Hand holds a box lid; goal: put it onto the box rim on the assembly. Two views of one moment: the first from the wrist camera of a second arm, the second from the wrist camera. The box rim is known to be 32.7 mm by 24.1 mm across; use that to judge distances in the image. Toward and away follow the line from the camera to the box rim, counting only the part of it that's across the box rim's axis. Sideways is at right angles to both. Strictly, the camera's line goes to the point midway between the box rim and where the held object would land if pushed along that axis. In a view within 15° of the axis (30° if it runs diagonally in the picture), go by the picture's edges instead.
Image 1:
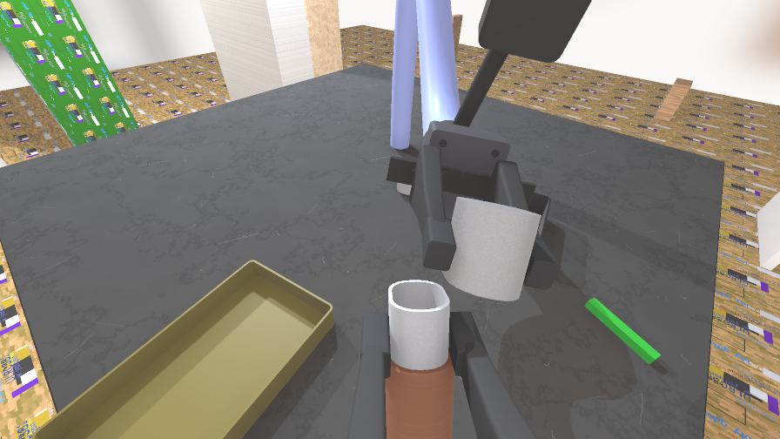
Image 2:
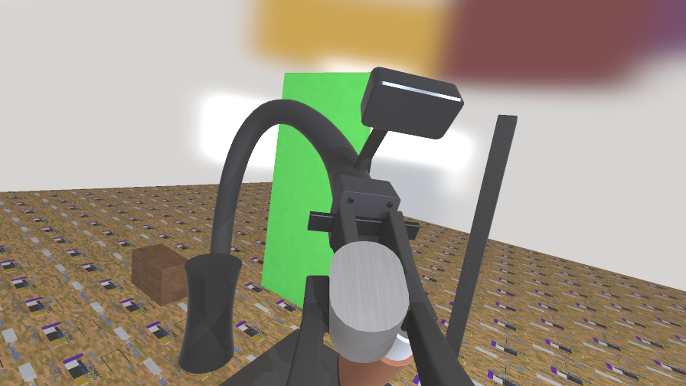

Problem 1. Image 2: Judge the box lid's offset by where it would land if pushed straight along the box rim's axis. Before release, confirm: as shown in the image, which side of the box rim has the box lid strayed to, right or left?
Left
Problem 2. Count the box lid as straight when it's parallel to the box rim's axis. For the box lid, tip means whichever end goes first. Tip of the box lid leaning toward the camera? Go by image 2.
No
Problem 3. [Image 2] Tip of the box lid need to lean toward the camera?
Yes
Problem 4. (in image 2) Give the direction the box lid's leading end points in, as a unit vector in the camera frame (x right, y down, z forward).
[-0.04, 0.74, 0.67]
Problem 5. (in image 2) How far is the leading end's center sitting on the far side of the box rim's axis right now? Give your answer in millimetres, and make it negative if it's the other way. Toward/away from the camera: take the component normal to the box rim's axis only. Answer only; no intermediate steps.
-22.5
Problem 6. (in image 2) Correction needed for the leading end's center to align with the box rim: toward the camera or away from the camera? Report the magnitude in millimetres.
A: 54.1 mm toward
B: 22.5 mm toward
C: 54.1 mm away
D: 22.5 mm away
D
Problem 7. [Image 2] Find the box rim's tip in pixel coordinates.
[406, 310]
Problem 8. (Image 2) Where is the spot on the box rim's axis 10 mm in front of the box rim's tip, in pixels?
[414, 301]
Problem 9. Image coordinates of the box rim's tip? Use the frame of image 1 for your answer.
[417, 294]
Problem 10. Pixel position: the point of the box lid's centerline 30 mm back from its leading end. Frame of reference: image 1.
[493, 214]
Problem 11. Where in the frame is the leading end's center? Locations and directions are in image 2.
[360, 317]
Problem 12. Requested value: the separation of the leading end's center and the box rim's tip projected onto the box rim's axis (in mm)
3.1 mm
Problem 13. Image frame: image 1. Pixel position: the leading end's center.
[477, 281]
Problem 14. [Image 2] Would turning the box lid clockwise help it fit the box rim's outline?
No.
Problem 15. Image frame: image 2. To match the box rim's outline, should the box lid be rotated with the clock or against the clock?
against
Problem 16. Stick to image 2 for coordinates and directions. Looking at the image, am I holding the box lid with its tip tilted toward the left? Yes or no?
No
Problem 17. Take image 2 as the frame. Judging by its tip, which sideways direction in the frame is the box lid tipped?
Right
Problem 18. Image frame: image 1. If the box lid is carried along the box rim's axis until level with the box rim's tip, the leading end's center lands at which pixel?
[477, 287]
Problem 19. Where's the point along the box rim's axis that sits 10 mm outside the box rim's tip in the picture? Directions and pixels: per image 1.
[417, 271]
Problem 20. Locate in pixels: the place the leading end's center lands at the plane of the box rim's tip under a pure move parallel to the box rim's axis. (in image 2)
[359, 319]
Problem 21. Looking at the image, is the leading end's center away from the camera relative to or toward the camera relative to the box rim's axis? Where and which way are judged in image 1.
away
